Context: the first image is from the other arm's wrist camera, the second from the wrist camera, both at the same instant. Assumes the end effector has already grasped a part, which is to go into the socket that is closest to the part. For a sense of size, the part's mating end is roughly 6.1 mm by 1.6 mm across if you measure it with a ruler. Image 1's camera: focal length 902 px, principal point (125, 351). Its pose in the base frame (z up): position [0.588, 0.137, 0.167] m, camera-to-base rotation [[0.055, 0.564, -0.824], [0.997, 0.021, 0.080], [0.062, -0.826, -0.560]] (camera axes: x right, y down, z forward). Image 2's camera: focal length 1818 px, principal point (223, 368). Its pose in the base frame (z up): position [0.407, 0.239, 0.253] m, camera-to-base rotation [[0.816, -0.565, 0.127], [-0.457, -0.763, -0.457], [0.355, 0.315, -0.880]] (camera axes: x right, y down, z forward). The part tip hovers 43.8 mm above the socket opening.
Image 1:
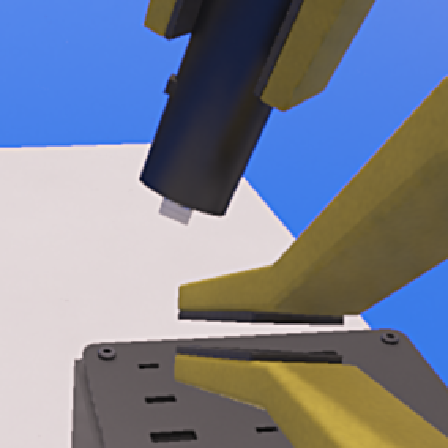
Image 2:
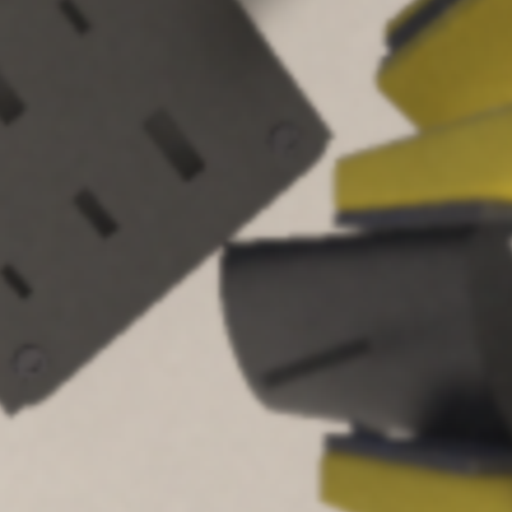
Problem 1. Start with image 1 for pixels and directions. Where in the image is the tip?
(173, 217)
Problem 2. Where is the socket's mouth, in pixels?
(160, 399)
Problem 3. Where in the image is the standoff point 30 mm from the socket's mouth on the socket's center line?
(173, 279)
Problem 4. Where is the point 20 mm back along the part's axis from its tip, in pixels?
(209, 127)
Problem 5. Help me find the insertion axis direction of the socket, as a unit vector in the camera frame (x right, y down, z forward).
[-0.06, 0.83, 0.56]
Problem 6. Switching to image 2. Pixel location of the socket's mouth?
(95, 213)
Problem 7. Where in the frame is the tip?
(235, 326)
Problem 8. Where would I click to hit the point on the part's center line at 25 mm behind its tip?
(346, 331)
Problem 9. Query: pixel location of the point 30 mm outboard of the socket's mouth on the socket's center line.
(178, 281)
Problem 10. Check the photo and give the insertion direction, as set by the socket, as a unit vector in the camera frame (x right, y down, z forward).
[-0.35, -0.31, 0.88]
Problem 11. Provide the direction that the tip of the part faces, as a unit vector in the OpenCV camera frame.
[-0.38, -0.04, 0.92]
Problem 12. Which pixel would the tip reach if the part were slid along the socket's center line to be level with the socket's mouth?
(104, 219)
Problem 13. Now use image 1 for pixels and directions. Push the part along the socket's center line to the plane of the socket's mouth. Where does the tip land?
(154, 400)
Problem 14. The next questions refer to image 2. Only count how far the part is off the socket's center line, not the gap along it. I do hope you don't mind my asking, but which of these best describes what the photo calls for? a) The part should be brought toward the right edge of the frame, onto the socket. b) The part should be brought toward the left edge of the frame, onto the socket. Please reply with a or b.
b
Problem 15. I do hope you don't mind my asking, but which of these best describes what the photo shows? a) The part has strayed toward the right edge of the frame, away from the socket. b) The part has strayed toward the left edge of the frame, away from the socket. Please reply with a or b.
a
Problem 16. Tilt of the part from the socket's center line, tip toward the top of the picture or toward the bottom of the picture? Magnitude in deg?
down, 16 degrees
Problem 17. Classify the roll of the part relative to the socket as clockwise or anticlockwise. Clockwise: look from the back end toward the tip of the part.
clockwise
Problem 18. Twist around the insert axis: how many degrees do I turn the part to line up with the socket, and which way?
26°, counterclockwise
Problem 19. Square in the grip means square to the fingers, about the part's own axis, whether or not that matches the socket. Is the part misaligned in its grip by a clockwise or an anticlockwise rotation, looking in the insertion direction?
Anticlockwise
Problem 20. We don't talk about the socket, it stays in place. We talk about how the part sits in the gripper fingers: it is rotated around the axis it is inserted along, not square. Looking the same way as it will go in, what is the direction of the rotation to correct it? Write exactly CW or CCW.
CW
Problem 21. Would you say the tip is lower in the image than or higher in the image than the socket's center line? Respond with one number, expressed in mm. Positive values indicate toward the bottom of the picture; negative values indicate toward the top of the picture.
0.9
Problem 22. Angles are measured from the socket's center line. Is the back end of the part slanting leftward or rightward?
It slants rightward.
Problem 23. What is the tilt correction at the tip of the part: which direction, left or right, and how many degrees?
Right, 2°
